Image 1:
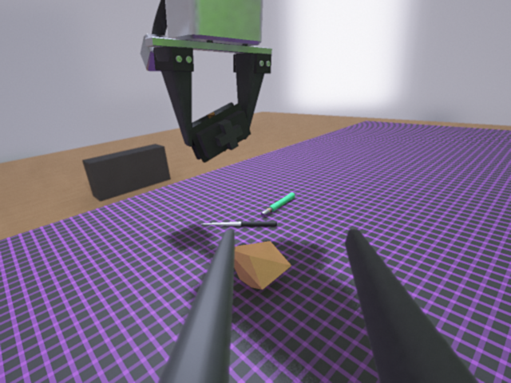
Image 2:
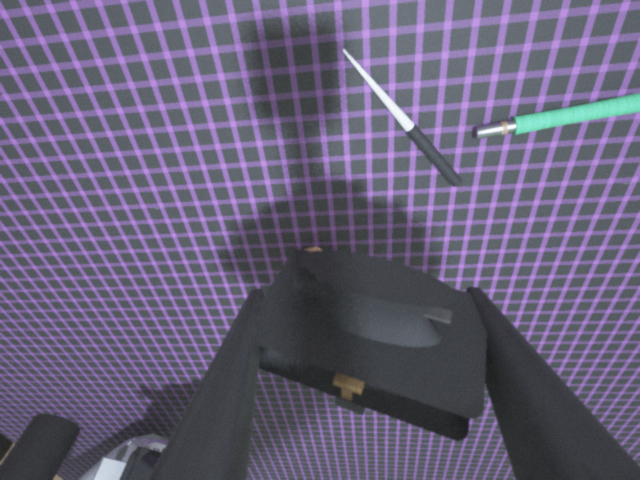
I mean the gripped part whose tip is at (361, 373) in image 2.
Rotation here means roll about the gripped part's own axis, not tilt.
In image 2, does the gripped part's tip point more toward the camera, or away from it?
away
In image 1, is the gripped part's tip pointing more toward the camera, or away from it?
toward
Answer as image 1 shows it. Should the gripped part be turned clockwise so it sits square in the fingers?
yes
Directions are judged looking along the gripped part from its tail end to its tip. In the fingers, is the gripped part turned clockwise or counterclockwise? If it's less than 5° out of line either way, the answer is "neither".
clockwise
